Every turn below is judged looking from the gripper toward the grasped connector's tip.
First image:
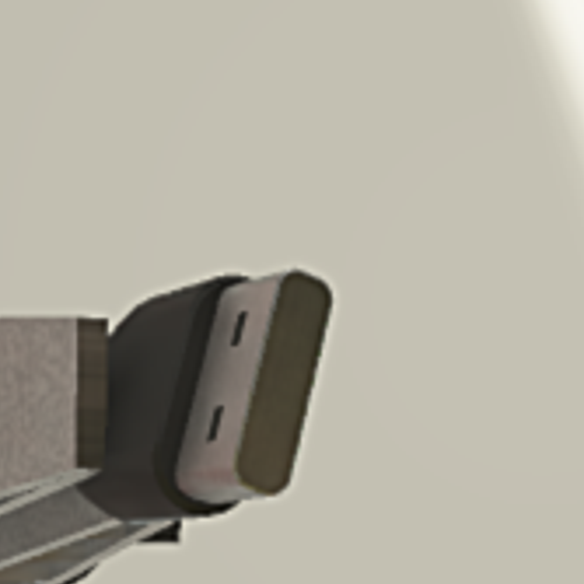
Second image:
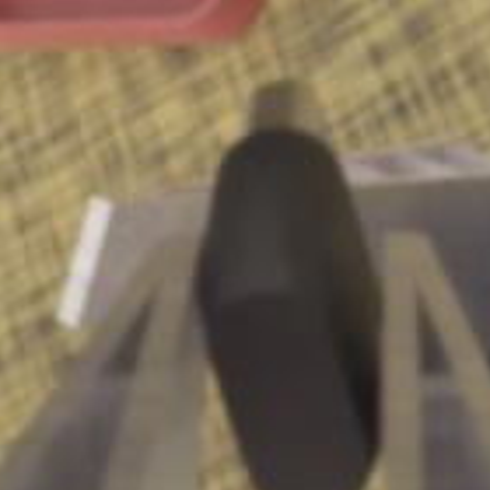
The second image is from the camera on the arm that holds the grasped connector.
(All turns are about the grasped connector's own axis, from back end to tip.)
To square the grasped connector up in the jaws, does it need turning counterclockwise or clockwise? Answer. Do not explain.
clockwise
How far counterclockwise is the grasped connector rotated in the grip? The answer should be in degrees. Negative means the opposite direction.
15
